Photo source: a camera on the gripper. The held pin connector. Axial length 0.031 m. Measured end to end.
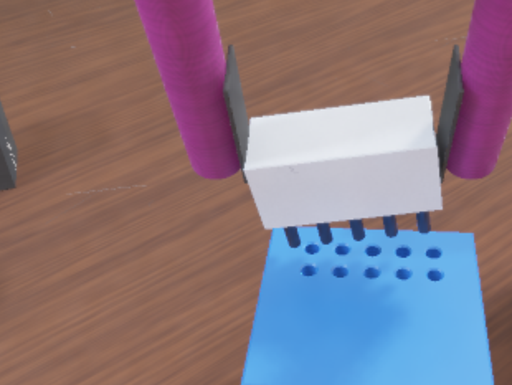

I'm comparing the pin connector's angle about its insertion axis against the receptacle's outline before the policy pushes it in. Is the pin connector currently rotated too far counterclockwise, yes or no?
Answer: Yes.
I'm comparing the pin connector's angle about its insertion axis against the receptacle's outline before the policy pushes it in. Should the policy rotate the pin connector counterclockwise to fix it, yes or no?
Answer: No.
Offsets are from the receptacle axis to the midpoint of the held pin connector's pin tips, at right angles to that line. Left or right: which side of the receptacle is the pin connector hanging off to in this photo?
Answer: left
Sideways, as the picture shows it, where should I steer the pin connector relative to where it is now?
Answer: Further right
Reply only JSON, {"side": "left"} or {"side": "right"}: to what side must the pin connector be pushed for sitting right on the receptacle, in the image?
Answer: {"side": "right"}
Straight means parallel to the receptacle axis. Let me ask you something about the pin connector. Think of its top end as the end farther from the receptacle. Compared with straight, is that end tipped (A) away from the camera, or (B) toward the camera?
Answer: B
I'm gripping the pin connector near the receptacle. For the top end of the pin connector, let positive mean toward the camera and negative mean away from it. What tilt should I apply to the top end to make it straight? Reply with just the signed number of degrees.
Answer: -8
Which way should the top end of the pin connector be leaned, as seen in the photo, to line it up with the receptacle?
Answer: Right
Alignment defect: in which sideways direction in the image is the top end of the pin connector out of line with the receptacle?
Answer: Left
